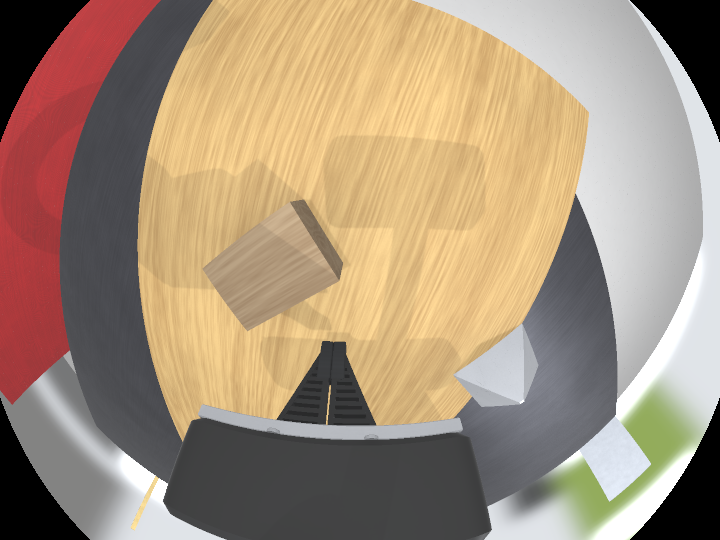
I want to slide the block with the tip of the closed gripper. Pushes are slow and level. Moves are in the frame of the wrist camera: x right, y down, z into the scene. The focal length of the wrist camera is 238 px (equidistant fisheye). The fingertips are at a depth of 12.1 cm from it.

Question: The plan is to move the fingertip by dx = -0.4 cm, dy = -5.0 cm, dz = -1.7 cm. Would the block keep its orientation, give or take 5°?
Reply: No
